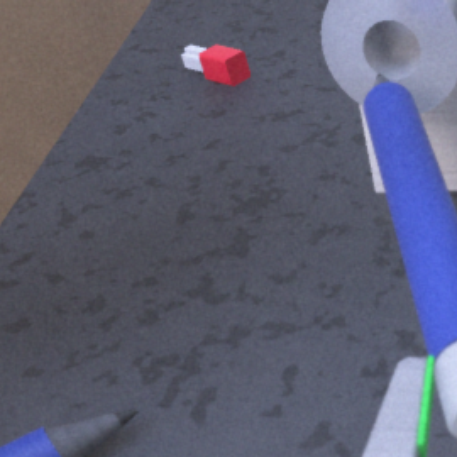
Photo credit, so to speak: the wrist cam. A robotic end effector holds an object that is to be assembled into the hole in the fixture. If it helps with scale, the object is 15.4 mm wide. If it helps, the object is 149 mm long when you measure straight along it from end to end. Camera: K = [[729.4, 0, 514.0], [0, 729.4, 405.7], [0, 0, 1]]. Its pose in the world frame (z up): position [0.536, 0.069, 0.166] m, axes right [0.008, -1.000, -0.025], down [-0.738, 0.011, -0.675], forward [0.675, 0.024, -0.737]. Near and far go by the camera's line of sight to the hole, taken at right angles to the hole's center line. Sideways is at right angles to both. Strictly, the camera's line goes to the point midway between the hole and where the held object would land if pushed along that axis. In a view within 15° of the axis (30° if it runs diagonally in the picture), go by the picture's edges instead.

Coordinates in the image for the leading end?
(379, 76)
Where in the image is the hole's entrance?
(392, 50)
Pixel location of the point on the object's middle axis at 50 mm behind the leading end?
(404, 153)
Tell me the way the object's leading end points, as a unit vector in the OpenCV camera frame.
[-0.26, -0.71, 0.65]
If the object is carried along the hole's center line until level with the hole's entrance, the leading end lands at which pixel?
(382, 67)
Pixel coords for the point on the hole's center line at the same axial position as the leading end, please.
(389, 59)
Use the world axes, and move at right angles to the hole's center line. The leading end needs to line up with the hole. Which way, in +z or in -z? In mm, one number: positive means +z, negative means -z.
5.1
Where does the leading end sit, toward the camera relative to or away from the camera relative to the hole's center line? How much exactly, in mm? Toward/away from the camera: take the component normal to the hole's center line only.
Away, 6.3 mm
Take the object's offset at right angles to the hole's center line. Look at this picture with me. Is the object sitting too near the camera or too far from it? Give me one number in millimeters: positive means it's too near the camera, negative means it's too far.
-6.3 mm
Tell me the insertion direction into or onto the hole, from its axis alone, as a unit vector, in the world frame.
[1.00, 0.00, 0.00]
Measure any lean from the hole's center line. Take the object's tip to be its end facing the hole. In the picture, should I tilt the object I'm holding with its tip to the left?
No
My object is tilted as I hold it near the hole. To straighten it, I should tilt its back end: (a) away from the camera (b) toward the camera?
a
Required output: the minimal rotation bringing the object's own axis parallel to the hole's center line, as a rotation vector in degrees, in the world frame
[0, 0, -15]
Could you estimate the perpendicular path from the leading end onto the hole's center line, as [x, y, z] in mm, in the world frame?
[0.0, -4.0, 5.1]
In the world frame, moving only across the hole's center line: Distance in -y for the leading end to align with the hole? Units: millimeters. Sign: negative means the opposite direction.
4.0
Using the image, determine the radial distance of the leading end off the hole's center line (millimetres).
6.4 mm
